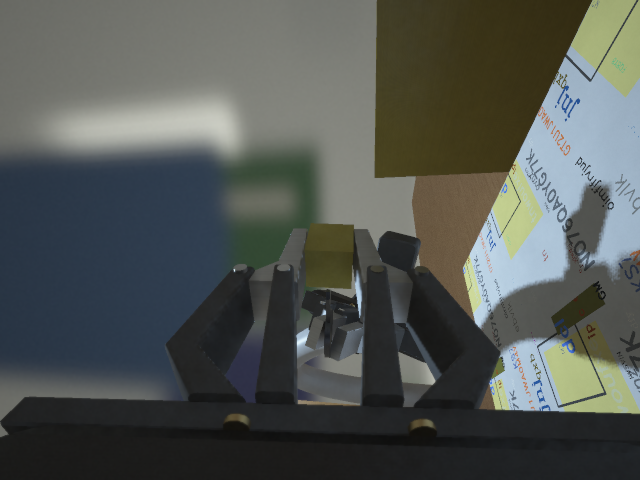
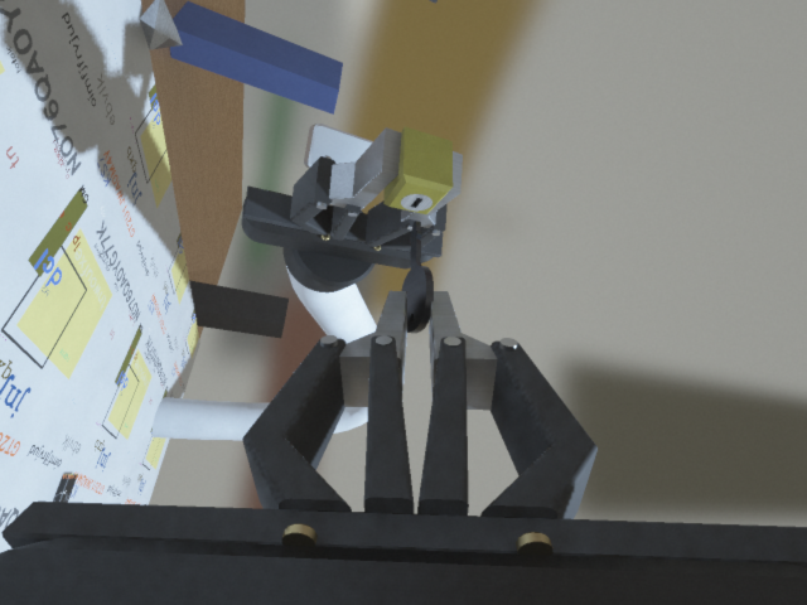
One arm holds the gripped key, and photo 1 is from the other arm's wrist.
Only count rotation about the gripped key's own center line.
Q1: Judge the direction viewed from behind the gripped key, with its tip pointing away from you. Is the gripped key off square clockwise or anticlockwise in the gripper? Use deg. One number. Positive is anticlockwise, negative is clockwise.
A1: -23.9
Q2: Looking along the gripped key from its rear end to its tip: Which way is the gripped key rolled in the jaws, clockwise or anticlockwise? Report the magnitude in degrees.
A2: clockwise, 23.9°
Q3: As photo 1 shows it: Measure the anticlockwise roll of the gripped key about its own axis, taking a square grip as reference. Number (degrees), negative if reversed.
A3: 23.9
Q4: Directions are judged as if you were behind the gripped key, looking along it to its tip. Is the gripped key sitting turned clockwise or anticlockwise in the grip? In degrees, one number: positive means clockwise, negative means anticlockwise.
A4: 23.9
